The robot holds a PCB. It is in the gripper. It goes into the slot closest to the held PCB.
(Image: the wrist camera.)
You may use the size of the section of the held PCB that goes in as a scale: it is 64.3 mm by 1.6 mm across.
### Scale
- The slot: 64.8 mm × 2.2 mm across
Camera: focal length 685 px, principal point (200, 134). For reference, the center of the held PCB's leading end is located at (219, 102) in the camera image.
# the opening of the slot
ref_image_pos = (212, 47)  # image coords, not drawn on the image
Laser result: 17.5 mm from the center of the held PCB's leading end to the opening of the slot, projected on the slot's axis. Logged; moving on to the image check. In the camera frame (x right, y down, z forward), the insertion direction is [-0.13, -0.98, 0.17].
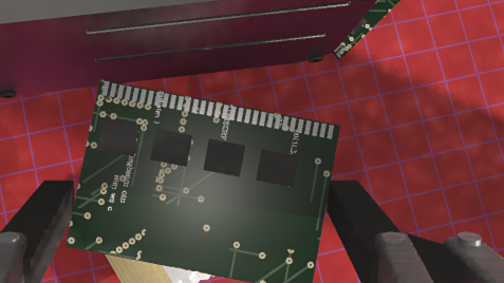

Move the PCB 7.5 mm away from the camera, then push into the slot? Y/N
No. Tilt the PCB's back end 19 degrees right and 4 degrees towards the camera, pivoting on its leading end. Twist it 3 degrees clockwise, as seen from its back end. Then make that move, and guide it straight in.
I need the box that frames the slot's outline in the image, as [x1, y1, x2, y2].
[98, 33, 324, 61]
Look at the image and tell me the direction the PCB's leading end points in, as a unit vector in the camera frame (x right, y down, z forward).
[0.19, -0.98, 0.08]
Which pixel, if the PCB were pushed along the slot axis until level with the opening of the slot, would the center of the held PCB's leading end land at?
(210, 39)
